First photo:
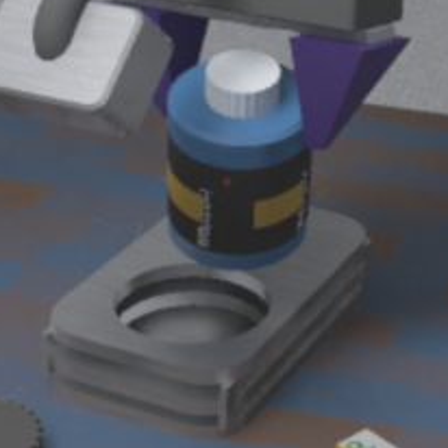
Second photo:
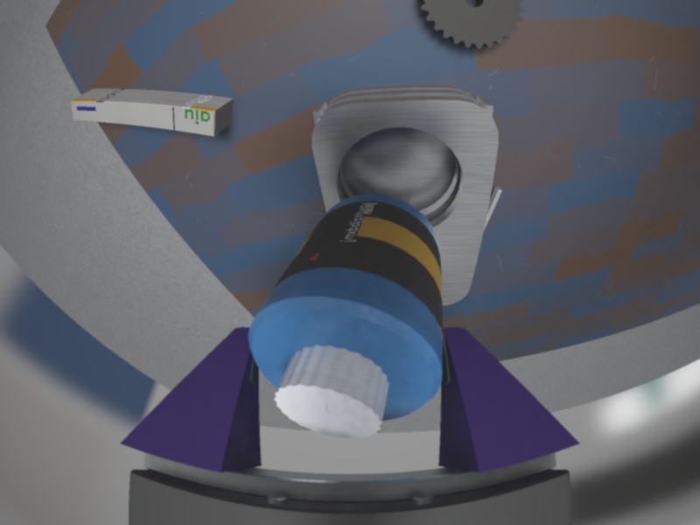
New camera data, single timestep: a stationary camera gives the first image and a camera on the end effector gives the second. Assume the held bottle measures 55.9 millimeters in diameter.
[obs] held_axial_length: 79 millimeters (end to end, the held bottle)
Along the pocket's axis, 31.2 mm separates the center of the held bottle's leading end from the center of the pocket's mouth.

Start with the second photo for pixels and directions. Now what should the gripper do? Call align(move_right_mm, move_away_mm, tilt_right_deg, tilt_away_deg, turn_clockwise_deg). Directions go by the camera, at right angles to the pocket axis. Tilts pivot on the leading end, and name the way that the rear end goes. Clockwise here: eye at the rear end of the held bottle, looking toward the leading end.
align(11.1, -14.0, 6, 12, 0)

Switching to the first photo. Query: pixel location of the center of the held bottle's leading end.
(238, 226)

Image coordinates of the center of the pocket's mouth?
(193, 301)

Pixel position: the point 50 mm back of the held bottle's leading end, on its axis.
(241, 129)

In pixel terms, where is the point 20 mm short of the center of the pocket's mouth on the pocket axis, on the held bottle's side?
(194, 258)

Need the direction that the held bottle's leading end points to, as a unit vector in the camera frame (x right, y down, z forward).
[-0.12, 0.82, 0.56]

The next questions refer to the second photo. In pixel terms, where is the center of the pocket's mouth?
(400, 187)

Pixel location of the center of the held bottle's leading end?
(376, 251)

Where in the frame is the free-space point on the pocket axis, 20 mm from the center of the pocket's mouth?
(401, 211)

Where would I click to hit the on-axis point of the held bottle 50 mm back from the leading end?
(351, 335)

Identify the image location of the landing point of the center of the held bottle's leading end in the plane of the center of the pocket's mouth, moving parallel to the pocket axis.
(378, 210)

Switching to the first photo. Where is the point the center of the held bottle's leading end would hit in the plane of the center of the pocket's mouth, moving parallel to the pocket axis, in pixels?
(235, 293)

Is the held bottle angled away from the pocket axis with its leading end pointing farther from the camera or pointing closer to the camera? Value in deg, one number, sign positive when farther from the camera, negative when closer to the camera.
13.7
